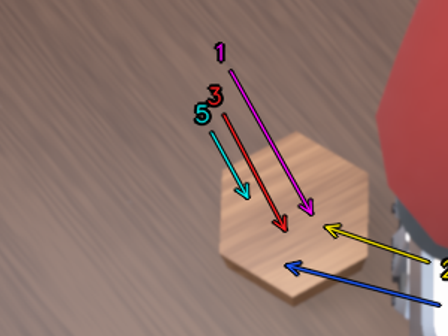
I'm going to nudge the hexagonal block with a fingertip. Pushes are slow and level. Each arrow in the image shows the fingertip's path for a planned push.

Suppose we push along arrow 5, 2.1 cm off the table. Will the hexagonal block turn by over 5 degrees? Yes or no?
Yes
